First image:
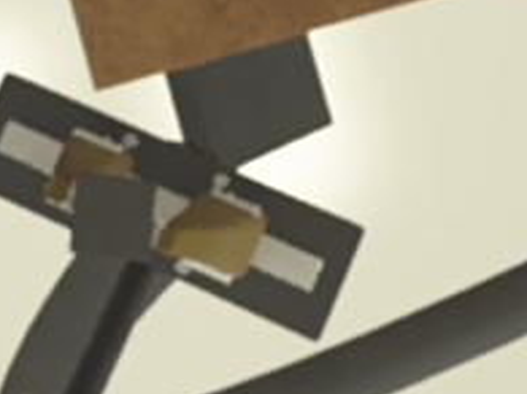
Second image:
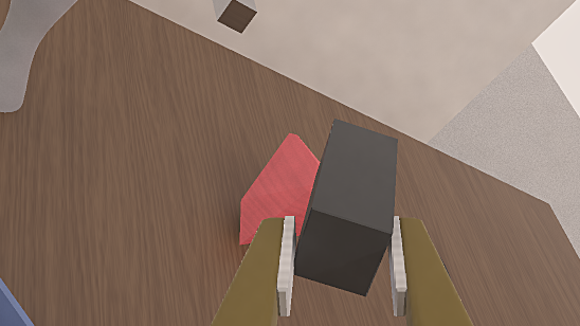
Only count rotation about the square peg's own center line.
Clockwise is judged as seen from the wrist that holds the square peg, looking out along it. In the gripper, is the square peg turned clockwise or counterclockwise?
Clockwise
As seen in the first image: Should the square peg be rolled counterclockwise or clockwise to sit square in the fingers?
Clockwise
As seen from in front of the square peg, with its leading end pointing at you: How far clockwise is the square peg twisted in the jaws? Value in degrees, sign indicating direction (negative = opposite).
-17
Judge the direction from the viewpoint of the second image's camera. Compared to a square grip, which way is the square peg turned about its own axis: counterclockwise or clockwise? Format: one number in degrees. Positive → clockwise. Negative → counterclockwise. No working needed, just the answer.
17
